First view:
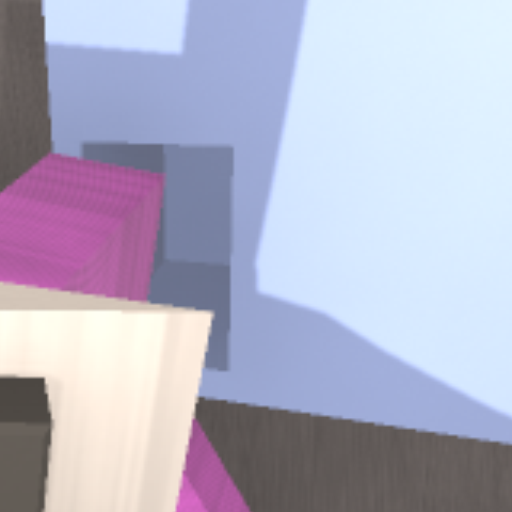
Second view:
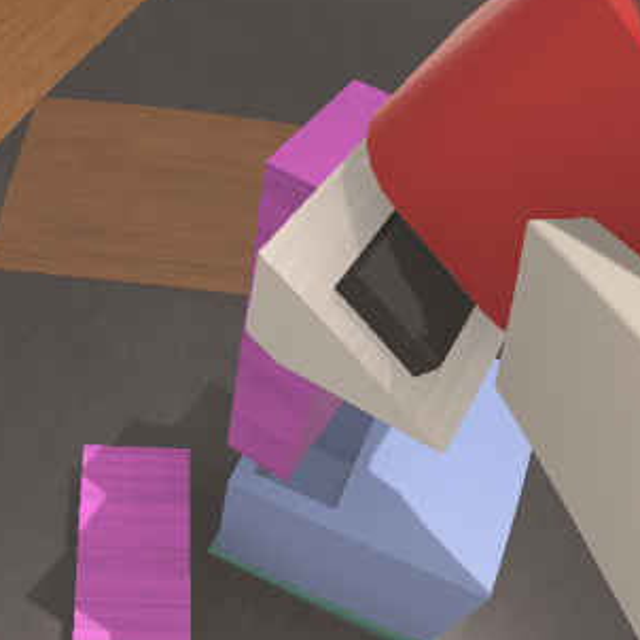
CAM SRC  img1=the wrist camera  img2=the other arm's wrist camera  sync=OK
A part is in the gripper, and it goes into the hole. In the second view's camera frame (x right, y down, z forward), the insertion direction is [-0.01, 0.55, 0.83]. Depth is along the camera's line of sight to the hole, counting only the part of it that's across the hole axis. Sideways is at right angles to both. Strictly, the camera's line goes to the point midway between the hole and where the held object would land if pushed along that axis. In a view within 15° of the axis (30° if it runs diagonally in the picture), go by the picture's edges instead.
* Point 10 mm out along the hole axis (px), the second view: [327, 416]
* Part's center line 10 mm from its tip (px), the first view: [73, 283]
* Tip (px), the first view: [95, 259]
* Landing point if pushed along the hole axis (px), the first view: [98, 256]
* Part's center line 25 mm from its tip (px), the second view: [302, 369]

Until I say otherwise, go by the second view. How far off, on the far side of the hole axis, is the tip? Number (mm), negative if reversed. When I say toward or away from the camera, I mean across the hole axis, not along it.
1

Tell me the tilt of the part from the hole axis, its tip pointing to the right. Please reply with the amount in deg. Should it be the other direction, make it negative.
0
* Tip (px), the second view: [289, 419]
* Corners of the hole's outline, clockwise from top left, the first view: [81, 141], [233, 146], [228, 371], [92, 353]

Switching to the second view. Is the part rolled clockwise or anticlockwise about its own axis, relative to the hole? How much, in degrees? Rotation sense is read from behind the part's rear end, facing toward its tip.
Clockwise, 9 deg
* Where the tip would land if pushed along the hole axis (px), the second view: [288, 421]
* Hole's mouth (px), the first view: [156, 258]
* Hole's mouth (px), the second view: [321, 434]
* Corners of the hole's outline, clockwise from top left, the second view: [307, 367], [381, 399], [334, 509], [254, 472]
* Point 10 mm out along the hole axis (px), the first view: [136, 283]
